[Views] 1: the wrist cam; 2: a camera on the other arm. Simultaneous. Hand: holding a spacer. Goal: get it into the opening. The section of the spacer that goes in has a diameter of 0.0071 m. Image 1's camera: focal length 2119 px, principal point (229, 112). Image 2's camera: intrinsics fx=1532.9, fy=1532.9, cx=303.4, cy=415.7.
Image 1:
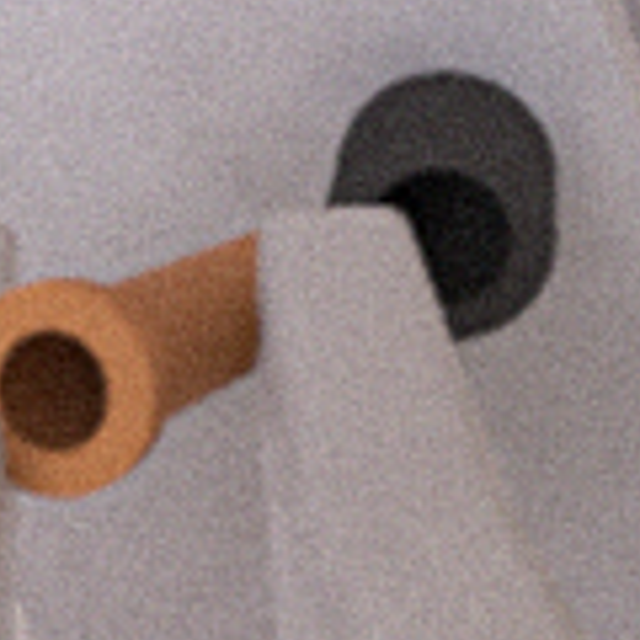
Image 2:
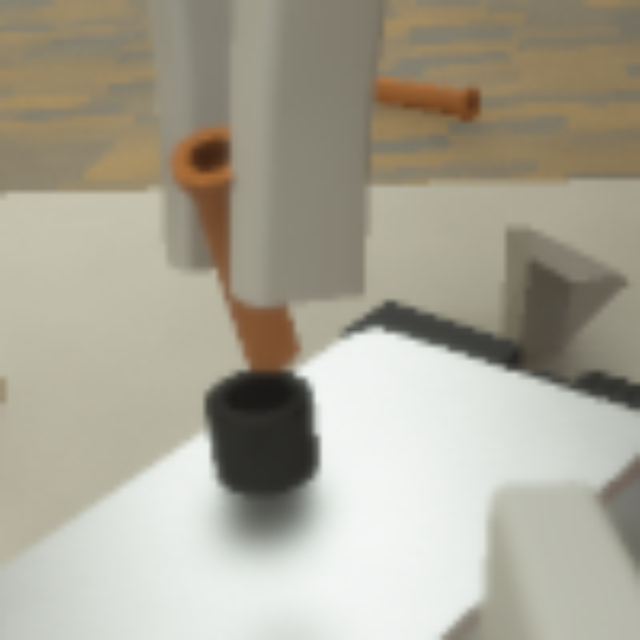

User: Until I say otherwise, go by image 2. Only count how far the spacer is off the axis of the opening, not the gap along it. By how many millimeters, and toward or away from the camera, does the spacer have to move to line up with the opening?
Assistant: 8.2 mm away from the camera.
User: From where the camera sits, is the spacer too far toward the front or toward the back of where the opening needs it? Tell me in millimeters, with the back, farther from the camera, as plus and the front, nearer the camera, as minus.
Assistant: -8.2 mm
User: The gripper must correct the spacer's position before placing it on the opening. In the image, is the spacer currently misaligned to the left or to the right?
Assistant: To the right
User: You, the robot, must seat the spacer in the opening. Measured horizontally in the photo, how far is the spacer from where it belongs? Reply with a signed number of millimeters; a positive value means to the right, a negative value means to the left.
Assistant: +2.4 mm
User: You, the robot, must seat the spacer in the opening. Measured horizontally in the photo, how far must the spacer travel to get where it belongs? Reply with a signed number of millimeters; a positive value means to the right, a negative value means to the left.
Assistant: -2.4 mm
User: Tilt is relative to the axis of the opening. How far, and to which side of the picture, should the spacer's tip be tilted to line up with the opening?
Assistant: 7.5° to the left
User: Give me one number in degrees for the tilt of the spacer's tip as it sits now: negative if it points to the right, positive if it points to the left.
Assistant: -7.5°
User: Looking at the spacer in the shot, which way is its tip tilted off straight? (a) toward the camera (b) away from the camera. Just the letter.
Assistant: b
